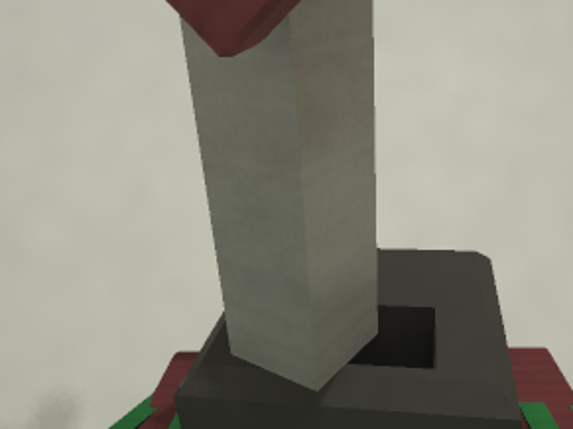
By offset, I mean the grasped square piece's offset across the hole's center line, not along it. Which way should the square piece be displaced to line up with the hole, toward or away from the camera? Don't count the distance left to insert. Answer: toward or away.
away
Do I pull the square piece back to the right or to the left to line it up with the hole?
right
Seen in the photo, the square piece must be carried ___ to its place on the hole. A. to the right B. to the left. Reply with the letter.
A
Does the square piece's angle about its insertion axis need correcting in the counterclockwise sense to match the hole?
Yes.
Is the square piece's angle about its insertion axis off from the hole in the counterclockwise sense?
No.
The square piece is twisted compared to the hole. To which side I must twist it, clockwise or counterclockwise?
Counterclockwise
